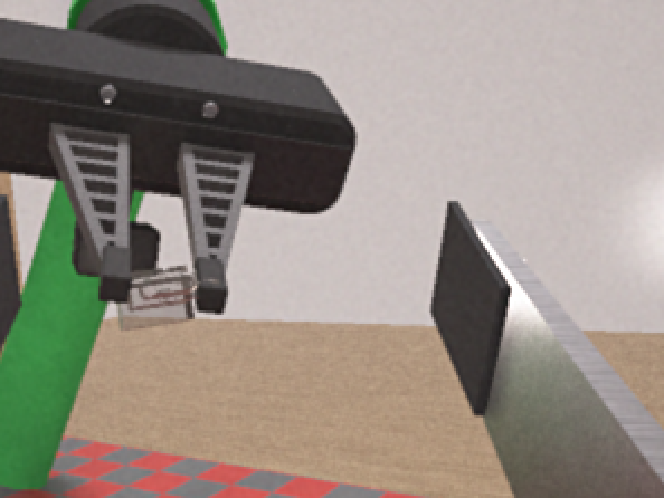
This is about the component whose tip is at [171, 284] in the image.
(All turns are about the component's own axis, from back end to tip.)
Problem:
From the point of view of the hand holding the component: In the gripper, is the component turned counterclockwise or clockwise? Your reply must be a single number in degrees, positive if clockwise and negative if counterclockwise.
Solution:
14

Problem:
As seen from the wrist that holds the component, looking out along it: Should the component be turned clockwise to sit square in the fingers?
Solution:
No
